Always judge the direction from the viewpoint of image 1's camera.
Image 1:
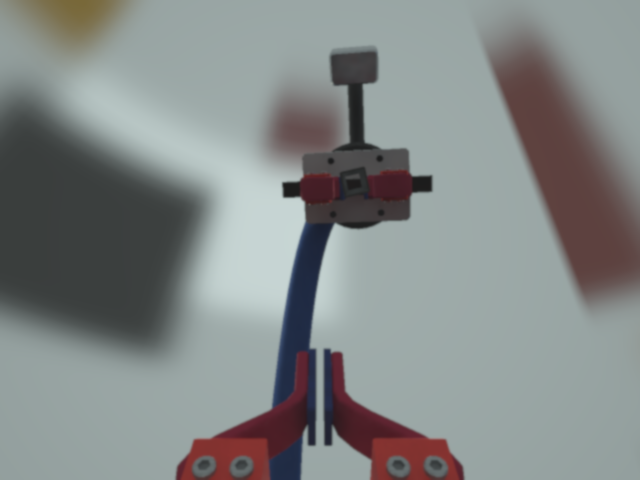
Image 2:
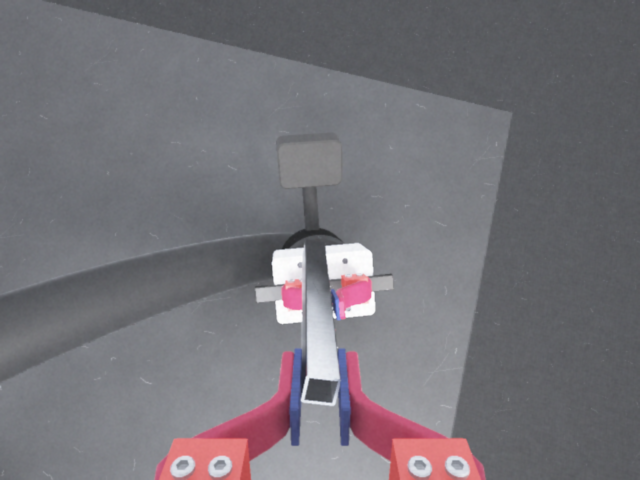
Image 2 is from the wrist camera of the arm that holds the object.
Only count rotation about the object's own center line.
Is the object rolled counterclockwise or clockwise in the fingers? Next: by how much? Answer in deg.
Counterclockwise, 10.6°
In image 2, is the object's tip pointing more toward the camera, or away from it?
Away
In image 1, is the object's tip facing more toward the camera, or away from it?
Toward
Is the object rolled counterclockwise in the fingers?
Yes
